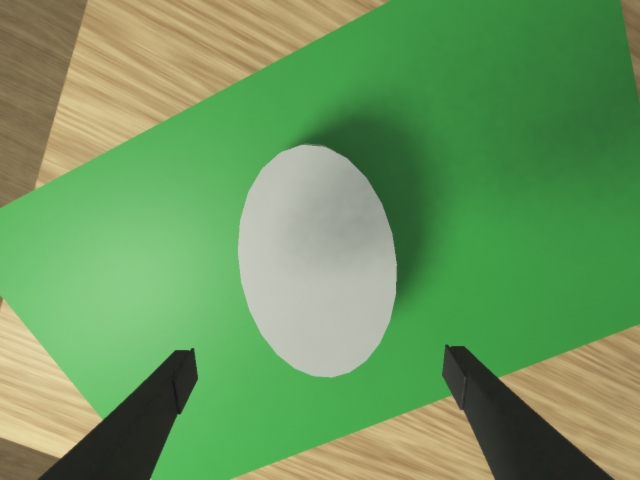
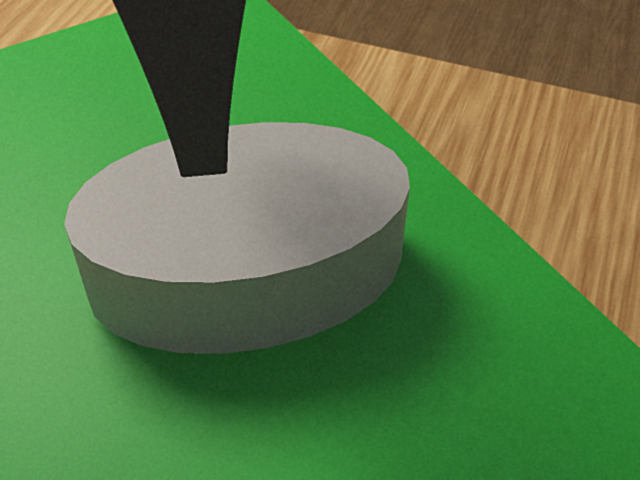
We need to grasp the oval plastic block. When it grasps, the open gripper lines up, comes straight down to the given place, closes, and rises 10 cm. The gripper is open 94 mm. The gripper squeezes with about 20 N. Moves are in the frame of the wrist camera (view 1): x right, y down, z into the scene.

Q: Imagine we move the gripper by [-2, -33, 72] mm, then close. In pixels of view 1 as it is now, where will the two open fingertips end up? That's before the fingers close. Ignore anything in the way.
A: [237, 264] and [396, 262]

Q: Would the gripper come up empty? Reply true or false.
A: false

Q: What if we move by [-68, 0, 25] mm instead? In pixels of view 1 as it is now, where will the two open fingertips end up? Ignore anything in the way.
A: [67, 343] and [274, 340]

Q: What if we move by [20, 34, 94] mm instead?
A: [279, 363] and [423, 361]

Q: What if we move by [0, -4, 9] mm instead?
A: [204, 346] and [435, 343]

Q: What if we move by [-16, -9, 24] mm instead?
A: [180, 323] and [389, 320]
